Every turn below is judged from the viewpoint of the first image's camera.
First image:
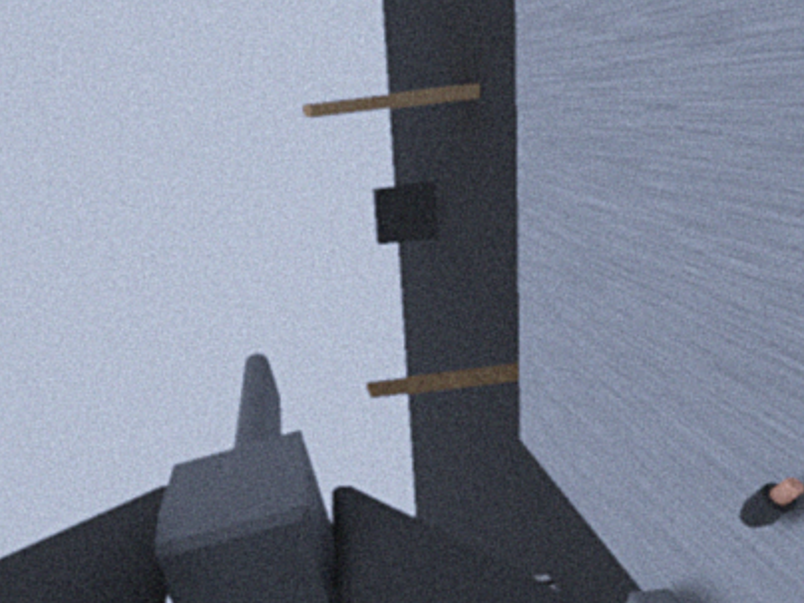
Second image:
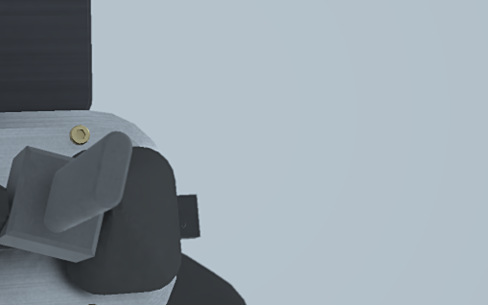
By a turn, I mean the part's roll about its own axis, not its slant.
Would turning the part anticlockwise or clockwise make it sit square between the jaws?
Clockwise
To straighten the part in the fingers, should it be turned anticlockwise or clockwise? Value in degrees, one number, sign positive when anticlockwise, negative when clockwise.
-17
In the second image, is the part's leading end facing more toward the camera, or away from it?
Toward
